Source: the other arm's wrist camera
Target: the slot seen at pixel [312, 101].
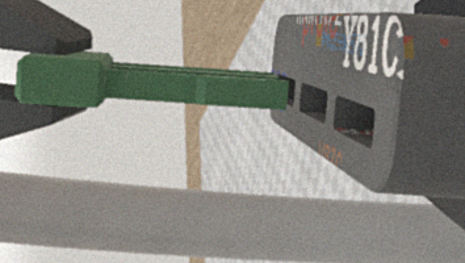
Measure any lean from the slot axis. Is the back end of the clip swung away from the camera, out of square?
Yes
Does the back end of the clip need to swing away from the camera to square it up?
No
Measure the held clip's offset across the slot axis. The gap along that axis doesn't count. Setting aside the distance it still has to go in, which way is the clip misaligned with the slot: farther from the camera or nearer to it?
Nearer
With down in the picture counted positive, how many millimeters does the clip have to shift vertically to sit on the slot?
1.7 mm
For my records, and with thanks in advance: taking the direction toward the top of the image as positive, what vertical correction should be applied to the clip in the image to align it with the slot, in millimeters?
-1.7 mm
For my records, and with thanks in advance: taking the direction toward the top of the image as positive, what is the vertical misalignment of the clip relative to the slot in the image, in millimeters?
+1.7 mm
